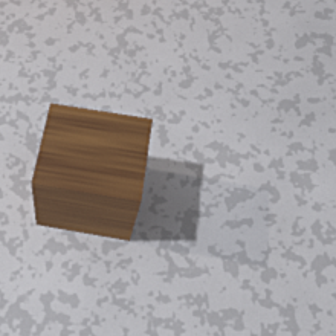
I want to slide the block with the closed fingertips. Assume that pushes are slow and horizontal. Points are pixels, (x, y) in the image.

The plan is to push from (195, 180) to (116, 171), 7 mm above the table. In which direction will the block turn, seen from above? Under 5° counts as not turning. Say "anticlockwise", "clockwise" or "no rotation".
anticlockwise

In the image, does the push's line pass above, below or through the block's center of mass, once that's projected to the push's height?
Above it

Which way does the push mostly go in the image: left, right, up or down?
left
